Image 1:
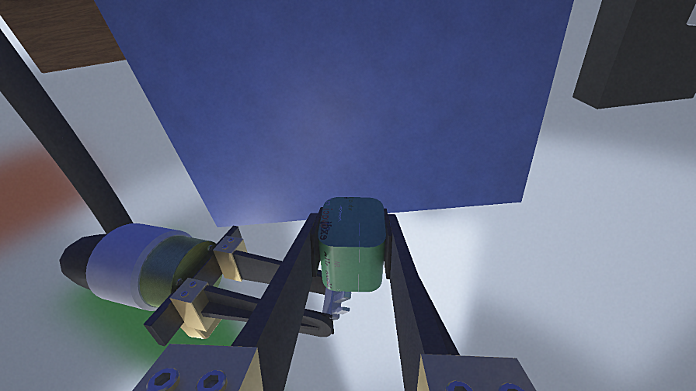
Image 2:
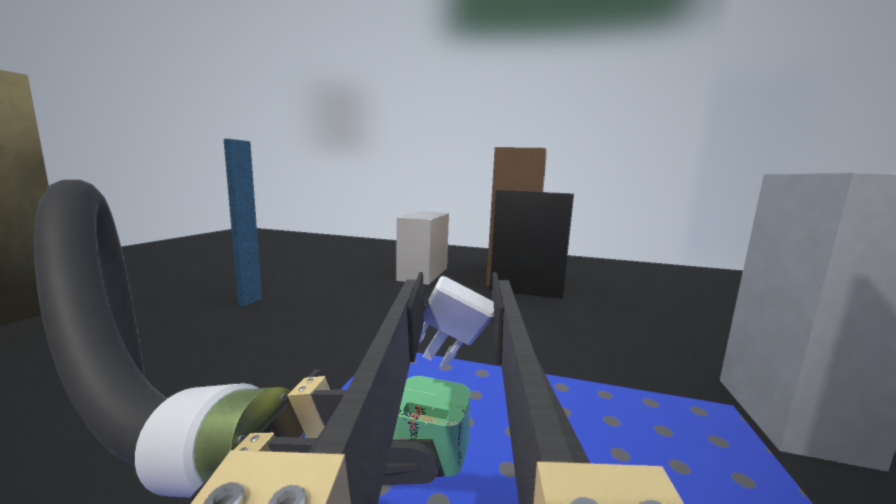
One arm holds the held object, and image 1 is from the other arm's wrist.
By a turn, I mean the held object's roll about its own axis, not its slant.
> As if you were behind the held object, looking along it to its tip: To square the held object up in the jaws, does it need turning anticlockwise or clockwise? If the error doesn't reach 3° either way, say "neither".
anticlockwise
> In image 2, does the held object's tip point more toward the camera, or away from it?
away
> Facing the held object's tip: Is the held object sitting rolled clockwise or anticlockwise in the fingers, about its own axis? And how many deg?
17.0° anticlockwise
